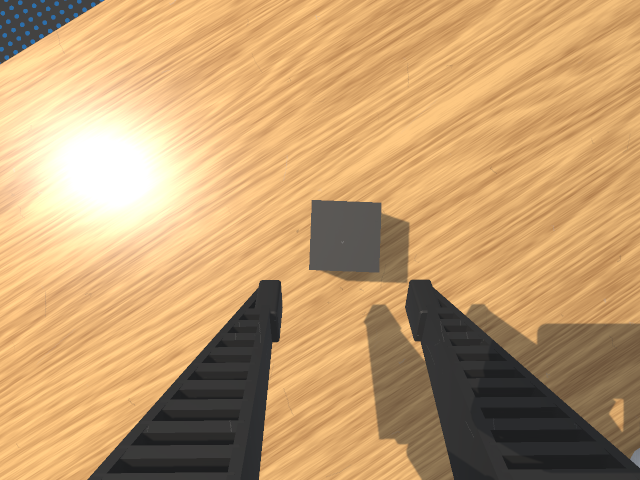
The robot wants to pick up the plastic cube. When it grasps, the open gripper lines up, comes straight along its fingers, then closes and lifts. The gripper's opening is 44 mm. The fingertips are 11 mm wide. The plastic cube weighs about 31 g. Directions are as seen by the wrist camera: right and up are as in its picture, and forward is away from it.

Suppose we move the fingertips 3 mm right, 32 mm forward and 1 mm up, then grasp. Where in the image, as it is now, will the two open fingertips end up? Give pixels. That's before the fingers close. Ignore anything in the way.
(297, 281) and (398, 280)

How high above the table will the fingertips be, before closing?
44 mm

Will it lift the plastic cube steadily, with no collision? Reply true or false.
false

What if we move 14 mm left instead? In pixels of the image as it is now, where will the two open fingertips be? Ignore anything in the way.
(241, 294) and (366, 294)

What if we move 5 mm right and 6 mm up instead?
(297, 277) and (421, 276)

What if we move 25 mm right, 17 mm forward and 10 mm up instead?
(350, 264) and (460, 263)

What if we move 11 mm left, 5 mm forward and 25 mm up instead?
(252, 224) and (373, 224)
